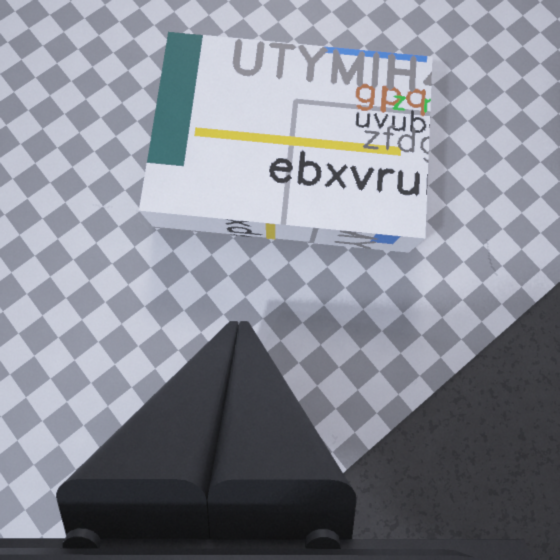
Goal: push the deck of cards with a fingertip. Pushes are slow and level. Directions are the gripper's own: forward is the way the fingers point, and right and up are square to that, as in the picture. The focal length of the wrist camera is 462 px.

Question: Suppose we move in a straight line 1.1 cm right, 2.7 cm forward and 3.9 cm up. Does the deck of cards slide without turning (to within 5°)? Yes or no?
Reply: Yes

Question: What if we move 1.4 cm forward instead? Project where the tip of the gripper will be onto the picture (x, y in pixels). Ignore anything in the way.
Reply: (243, 321)

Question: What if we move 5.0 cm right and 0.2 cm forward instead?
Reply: (413, 341)

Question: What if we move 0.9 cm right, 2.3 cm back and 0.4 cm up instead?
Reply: (268, 380)
